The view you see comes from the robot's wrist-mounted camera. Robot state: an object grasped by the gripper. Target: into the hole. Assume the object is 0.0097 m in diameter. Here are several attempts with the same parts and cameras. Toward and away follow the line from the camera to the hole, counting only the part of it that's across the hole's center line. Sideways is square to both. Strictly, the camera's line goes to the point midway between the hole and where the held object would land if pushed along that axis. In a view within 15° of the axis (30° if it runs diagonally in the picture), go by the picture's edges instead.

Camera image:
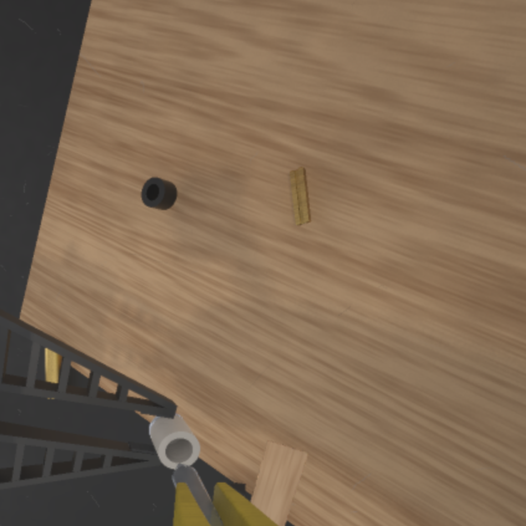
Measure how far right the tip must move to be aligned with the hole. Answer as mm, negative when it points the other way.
2.5
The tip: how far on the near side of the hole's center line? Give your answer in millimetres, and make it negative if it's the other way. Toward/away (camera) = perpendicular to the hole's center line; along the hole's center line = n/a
-5.0
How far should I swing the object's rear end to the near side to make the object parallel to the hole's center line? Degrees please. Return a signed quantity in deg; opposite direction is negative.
-0.8
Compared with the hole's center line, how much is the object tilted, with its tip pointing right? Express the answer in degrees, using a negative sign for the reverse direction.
1.3
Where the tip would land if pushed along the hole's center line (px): (178, 462)

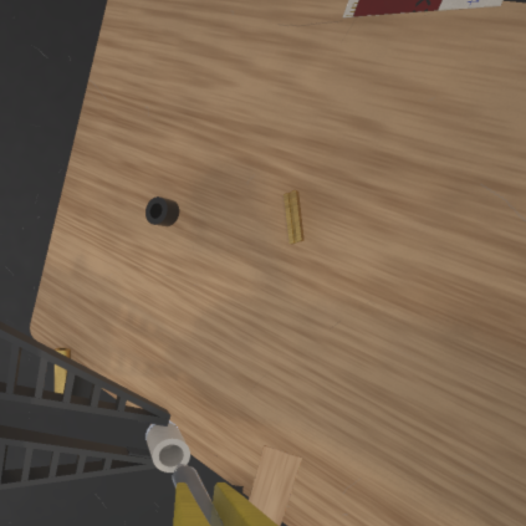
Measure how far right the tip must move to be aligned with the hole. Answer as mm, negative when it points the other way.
-1.7
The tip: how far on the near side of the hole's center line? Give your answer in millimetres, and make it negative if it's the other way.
4.3
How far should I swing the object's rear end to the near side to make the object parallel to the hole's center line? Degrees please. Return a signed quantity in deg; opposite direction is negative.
0.0
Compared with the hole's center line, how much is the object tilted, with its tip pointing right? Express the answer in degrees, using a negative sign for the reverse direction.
0.0
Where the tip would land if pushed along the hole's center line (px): (171, 446)

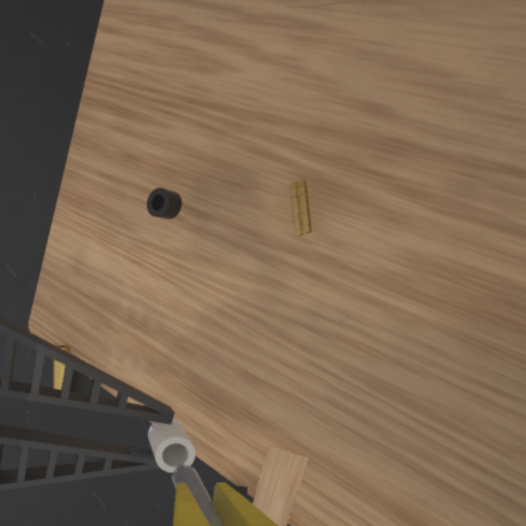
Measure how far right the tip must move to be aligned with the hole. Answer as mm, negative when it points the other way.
0.0
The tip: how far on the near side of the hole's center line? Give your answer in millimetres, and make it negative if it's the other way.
0.0
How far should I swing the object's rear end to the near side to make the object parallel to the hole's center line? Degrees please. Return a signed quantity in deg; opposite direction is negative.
0.0
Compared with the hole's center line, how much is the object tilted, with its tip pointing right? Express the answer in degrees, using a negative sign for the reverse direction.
0.0
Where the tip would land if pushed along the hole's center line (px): (175, 455)

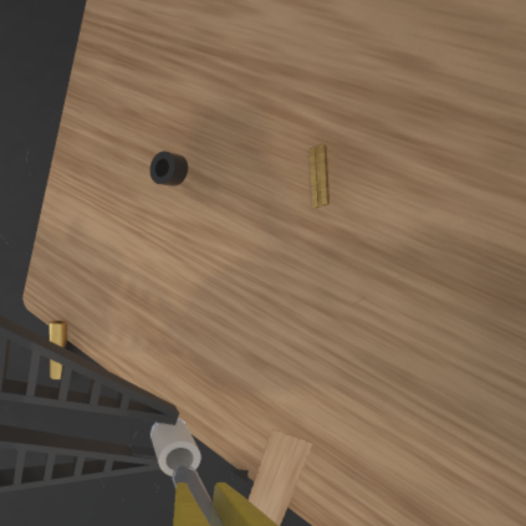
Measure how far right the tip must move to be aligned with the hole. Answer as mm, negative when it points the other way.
0.8
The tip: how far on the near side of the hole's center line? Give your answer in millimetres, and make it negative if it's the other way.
-2.0
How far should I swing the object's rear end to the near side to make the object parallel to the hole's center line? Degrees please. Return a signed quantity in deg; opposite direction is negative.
-5.0
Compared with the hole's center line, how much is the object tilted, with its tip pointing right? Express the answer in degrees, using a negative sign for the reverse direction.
-1.6
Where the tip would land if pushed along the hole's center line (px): (179, 464)

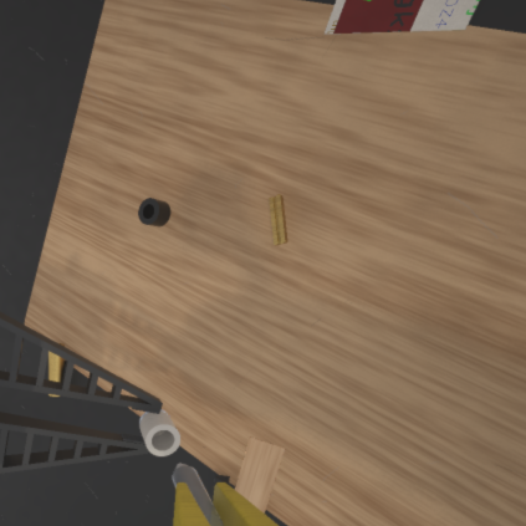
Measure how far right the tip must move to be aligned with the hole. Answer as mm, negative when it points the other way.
-1.9
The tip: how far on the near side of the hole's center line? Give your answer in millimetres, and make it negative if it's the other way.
3.5
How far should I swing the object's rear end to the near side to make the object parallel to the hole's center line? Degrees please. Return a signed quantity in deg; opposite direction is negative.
-0.8
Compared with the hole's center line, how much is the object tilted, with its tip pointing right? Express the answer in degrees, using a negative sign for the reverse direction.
1.1
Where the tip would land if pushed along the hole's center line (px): (163, 433)

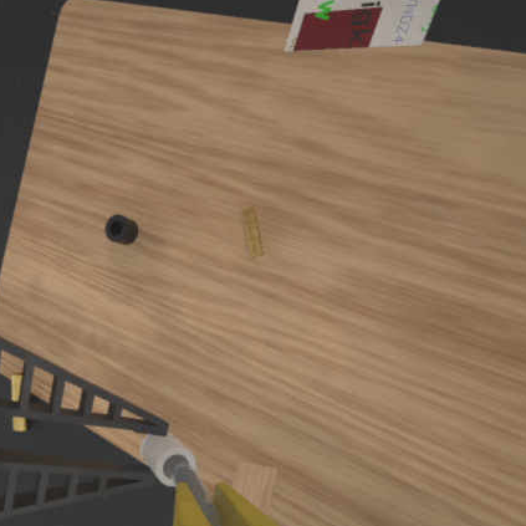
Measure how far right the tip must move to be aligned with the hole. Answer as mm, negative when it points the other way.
-1.5
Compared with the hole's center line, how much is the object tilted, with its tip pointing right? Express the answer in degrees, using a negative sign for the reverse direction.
10.0
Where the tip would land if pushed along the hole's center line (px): (179, 465)
